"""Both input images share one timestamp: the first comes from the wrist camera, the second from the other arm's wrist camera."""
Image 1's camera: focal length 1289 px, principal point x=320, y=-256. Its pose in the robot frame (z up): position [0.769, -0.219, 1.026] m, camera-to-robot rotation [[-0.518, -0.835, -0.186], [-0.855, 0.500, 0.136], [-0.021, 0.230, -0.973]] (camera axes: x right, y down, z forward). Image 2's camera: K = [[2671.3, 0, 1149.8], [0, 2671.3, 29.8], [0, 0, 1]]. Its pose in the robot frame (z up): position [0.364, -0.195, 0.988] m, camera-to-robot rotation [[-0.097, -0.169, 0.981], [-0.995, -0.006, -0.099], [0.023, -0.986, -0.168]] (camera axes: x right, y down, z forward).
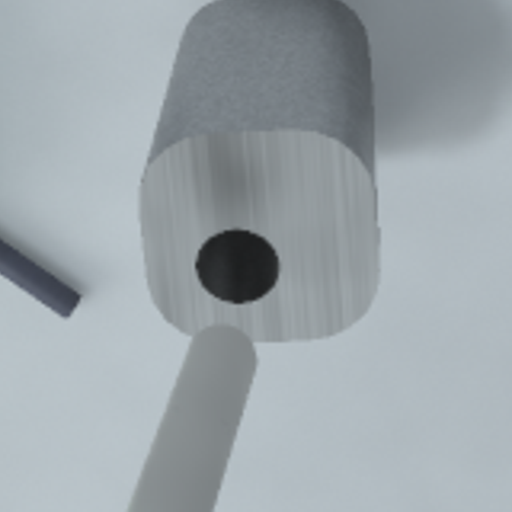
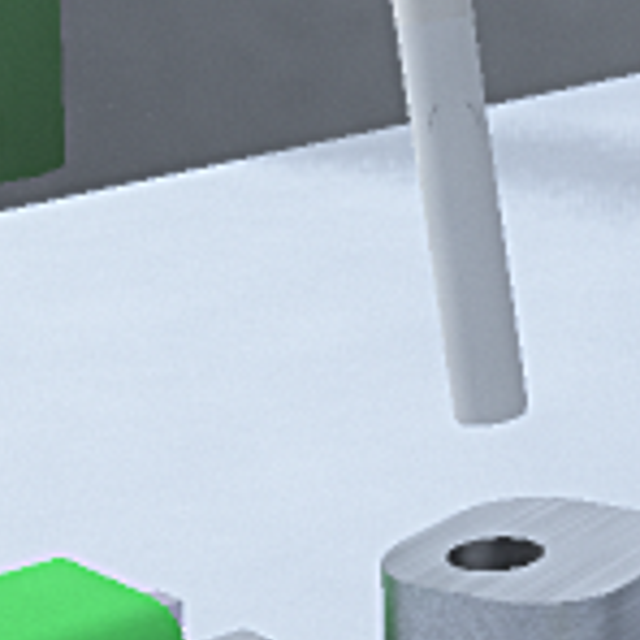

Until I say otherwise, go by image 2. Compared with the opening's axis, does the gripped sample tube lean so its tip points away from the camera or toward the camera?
toward
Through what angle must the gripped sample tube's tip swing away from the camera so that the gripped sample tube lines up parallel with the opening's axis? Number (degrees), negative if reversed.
5
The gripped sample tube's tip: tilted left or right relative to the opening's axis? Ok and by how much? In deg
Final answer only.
right, 7 degrees
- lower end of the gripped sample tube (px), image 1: x=224, y=351
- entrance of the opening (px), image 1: x=237, y=266
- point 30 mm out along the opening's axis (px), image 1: x=216, y=427
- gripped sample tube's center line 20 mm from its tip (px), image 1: x=182, y=475
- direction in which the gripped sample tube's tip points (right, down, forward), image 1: [0.16, -0.24, 0.96]
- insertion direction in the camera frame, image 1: [0.02, -0.23, 0.97]
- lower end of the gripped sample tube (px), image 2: x=492, y=417
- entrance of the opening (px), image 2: x=495, y=554
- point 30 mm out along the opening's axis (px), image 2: x=491, y=316
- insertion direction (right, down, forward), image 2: [-0.02, 0.99, 0.17]
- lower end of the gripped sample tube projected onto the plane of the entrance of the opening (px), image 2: x=494, y=553
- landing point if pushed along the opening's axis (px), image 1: x=236, y=266
